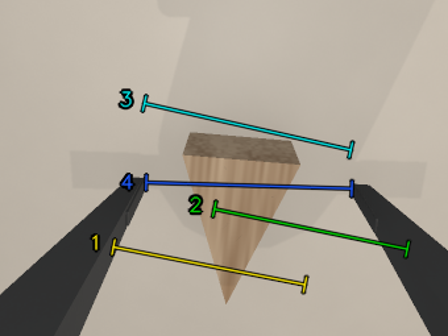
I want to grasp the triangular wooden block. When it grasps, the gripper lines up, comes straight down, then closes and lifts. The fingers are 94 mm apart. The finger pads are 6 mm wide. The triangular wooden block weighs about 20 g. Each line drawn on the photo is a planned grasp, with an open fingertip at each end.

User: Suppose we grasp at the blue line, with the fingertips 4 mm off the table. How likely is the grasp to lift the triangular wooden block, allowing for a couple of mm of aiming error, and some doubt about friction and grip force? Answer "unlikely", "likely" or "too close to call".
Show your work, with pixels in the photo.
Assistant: Open fingertips: [146, 182] and [351, 188]
Way in: clear.
The fingers overlap it by 17 mm from their tips.
Width at the pads: 32 mm
Once gripped, the pads press on it about 20° from head-on.
Weight: about 20 g
Center of mass: [236, 195], 1 mm horizontally from the middle of where it's gripped
The pads can hold that.
Answer: likely
